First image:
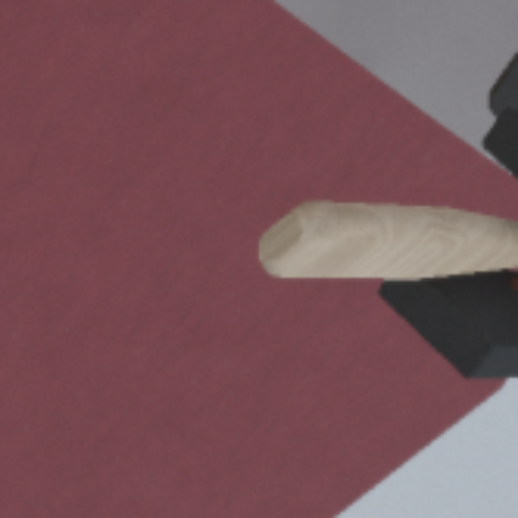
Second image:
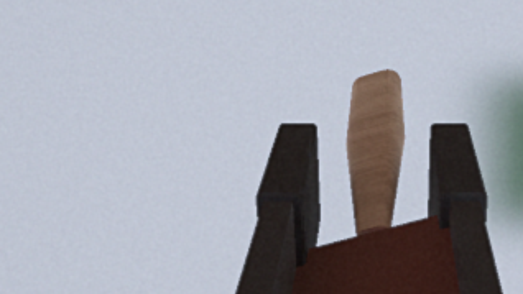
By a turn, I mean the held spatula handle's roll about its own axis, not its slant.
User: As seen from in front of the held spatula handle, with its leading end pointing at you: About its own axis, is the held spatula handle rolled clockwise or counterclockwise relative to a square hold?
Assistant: clockwise

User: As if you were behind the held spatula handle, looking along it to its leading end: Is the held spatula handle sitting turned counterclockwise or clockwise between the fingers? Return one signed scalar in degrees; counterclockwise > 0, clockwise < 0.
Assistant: 17

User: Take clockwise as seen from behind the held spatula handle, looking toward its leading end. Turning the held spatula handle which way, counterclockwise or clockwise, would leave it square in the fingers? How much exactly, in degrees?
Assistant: clockwise, 17°

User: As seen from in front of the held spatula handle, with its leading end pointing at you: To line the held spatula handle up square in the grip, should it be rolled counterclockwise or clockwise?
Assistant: counterclockwise
